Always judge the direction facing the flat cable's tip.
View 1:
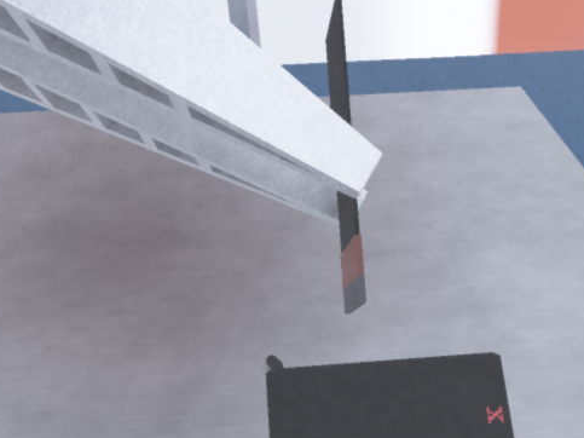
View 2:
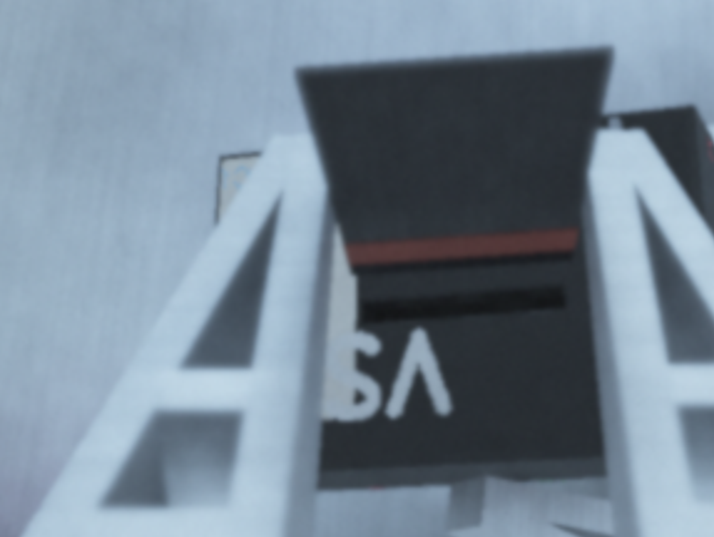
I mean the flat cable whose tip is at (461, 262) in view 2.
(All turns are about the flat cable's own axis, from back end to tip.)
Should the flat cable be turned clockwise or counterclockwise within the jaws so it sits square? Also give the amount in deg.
3 degrees counterclockwise

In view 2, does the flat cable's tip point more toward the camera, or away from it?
Away
